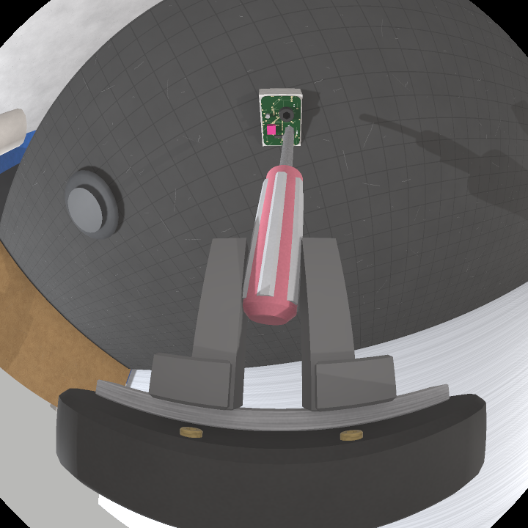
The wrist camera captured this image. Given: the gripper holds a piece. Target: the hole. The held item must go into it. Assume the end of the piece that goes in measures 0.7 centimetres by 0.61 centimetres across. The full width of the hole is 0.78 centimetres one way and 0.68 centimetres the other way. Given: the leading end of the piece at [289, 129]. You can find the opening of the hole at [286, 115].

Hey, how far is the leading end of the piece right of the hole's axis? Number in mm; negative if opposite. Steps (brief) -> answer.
Tip at [289, 129], hole at [286, 115]
Gap along the axis ≈ 41.2 mm
Pushed straight in, it lands at [286, 115]
Its miss has a component of 0.6 px left
Scale that way ≈ 1.12 px/mm
Offset = 0.6 / 1.12 = 0.5 mm
Answer: -0.5
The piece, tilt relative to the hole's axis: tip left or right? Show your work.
Tip at [289, 129]
50 mm back along its center line: [286, 165]
If it were straight, that would be at [296, 159]
The difference has a component of 11.3 px left
At about 1.81 px/mm, that's 11.3 / 1.81 = 6.2 mm
Its back end leans asin(6.2 / 50) = 7° that way, so its tip points right
Answer: right
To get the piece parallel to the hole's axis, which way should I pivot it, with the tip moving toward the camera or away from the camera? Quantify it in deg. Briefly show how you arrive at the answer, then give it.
If it were straight, the piece would be seen about 20° from end-on
It's seen about 24° from end-on
Its back end leans 24 - 20 = 4° away from the camera, so its tip points toward the camera
Answer: away, 4°
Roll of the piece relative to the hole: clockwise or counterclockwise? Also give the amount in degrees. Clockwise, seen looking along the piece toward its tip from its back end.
Unclear from this view: probably between 25° clockwise and 9° counterclockwise. A closer look or another angle would help.
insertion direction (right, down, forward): [0.04, -0.85, 0.53]
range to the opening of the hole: 20.7 cm
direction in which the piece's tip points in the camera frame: [0.14, -0.88, 0.45]
